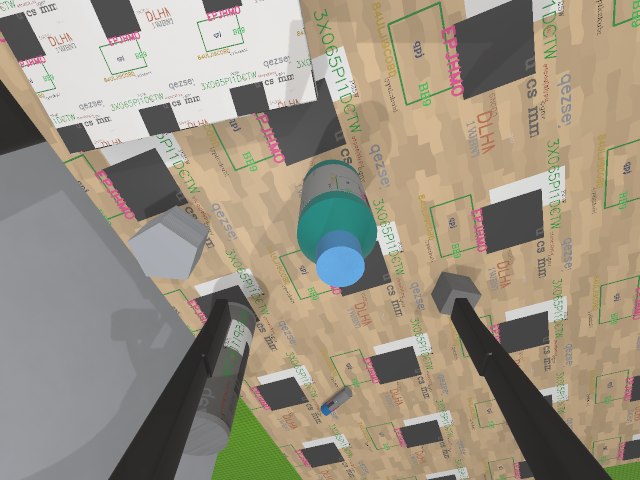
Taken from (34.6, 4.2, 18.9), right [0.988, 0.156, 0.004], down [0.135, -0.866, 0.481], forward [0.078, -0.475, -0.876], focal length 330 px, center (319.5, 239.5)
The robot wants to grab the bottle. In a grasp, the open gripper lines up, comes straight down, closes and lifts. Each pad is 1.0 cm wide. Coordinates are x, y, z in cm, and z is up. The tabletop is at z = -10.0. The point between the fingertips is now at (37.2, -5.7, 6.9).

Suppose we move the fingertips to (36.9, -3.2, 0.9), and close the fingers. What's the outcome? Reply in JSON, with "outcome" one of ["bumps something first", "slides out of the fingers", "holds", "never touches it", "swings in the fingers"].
{"outcome": "never touches it"}

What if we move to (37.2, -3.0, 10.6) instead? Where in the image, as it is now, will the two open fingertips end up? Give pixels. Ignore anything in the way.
(205, 319) and (520, 318)

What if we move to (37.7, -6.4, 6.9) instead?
(239, 320) and (456, 319)

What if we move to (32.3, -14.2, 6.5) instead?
(142, 404) and (319, 403)

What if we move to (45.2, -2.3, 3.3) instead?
(398, 232) and (592, 231)
